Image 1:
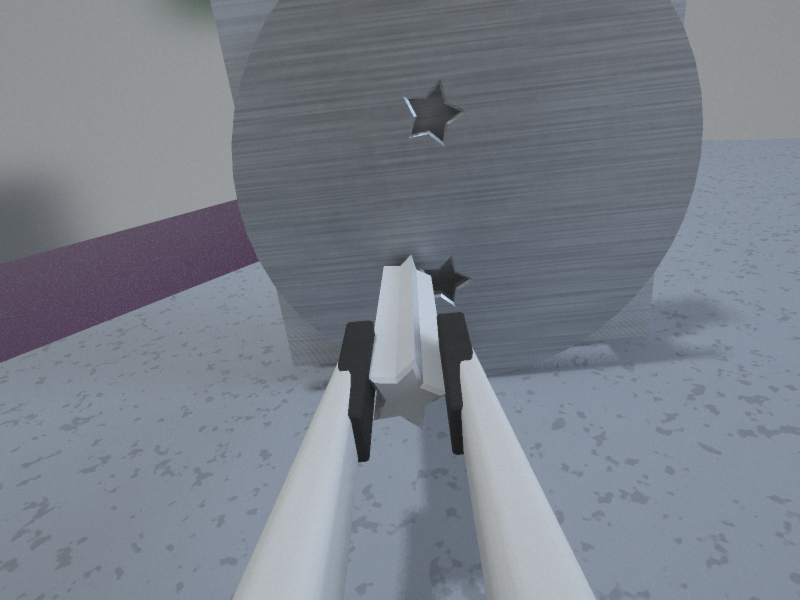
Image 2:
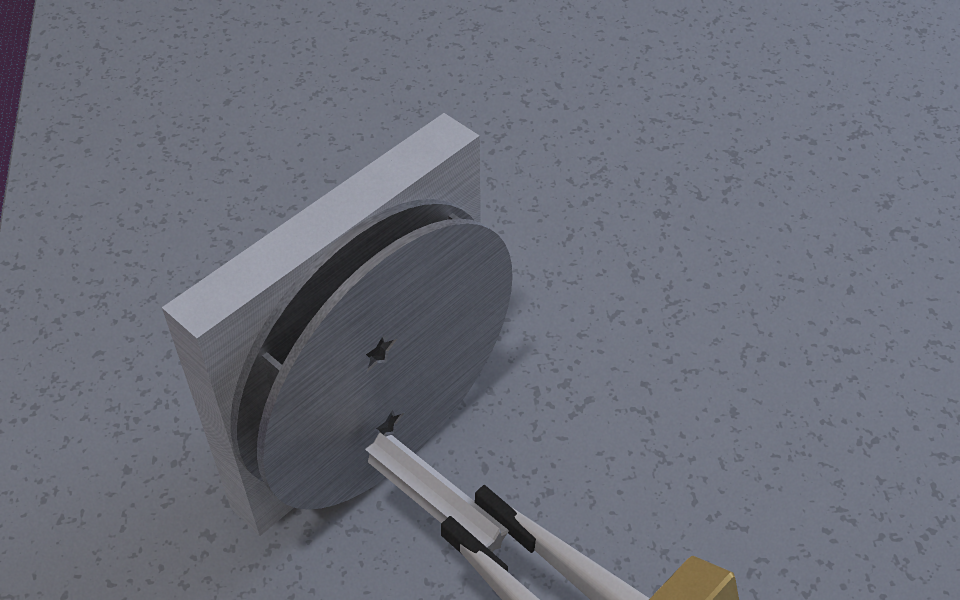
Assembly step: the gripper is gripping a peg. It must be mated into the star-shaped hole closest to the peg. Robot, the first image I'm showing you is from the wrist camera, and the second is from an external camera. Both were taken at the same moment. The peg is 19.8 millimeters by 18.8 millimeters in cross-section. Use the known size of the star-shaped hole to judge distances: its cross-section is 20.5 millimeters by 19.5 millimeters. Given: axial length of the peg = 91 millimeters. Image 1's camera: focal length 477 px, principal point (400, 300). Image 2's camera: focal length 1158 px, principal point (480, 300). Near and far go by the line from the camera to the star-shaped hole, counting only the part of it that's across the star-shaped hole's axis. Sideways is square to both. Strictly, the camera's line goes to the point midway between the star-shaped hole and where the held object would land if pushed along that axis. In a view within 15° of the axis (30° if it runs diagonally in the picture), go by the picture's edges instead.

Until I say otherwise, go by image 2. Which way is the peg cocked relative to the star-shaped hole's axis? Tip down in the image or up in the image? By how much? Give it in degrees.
Down, 1°
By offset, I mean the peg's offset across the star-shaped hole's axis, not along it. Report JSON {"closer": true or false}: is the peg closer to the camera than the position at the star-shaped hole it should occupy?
{"closer": true}
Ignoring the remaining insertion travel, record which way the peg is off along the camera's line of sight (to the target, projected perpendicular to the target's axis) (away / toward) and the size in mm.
Toward, 12.6 mm
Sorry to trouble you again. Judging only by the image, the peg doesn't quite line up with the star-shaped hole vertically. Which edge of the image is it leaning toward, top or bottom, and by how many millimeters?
Bottom, 12.5 mm
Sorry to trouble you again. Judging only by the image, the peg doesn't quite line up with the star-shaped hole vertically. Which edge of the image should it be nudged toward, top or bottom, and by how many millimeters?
Top, 12.5 mm
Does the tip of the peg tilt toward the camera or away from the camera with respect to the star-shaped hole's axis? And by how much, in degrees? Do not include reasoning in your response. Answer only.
Away, 3°
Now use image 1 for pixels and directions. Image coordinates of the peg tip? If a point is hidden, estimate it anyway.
(405, 277)
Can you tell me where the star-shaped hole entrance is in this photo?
(444, 282)
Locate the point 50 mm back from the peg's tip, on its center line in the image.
(405, 327)
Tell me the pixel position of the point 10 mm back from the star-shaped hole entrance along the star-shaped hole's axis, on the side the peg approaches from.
(446, 291)
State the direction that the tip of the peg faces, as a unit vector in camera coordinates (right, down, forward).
[0.01, -0.36, 0.93]
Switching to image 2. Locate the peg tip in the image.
(376, 445)
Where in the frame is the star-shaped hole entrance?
(388, 426)
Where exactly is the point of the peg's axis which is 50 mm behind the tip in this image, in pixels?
(440, 497)
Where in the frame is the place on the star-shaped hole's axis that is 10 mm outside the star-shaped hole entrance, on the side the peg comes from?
(401, 436)
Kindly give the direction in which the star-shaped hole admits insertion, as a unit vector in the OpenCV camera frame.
[-0.72, -0.53, 0.45]
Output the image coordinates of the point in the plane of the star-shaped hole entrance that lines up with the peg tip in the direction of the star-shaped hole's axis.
(366, 436)
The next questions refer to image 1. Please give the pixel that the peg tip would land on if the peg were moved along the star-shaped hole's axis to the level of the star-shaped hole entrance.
(405, 270)
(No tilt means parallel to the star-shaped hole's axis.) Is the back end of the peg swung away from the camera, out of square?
No
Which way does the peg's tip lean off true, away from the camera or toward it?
Away
